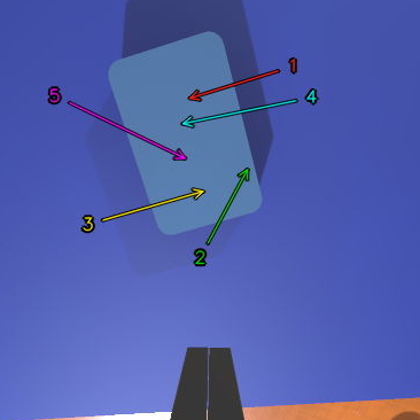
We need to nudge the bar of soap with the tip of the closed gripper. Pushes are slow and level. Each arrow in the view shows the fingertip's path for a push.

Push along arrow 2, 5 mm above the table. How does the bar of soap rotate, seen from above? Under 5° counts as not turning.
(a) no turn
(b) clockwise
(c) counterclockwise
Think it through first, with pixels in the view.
The push goes from [207, 243] to [247, 169].
In the view, it goes mostly up.
The center of mass is at [189, 140].
The push's line passes right of the center of mass.
Pushing up, right of the center of mass, turns it counterclockwise.
Answer: c
